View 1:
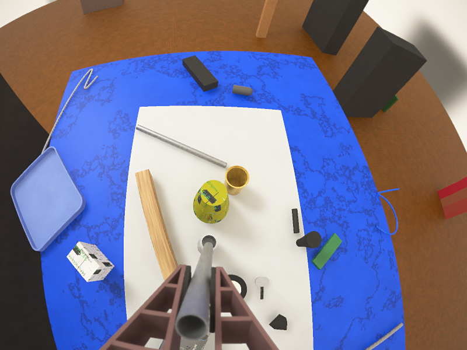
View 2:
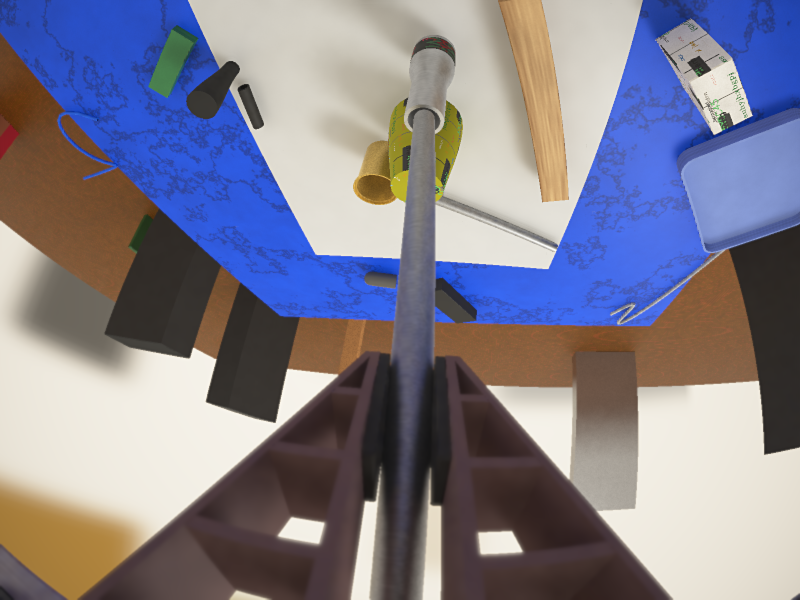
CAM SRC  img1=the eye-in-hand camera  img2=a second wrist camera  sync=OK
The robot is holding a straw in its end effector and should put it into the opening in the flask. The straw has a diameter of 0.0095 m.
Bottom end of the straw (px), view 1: [208, 246]
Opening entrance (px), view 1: [209, 242]
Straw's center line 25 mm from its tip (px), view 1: [207, 250]
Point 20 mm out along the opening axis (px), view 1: [210, 240]
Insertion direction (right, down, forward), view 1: [-0.16, 0.38, 0.91]
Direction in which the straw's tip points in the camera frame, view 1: [-0.08, 0.19, 0.98]
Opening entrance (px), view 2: [423, 120]
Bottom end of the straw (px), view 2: [424, 118]
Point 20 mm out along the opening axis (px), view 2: [419, 147]
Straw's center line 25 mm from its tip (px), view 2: [423, 144]
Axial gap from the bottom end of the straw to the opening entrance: 5 mm
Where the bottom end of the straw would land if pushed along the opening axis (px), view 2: [425, 112]
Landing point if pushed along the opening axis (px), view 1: [208, 246]
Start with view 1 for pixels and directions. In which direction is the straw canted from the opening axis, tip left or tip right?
Right
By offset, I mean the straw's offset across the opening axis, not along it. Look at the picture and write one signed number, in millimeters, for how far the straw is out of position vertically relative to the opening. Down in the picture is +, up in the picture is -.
+5 mm
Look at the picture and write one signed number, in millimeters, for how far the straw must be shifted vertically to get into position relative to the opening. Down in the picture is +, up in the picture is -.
-5 mm
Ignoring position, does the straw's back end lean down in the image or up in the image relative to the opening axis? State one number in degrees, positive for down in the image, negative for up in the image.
12
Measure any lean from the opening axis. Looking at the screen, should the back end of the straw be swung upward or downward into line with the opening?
upward
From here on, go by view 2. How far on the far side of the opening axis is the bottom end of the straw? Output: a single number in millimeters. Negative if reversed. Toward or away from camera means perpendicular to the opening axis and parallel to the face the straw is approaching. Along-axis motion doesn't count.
-5
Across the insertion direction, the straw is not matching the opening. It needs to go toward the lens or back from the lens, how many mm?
Back from the lens, 5 mm.
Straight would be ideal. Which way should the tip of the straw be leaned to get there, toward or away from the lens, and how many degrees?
Toward the lens, 12°
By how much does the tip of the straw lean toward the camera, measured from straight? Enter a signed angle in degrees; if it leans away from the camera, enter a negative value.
-12°
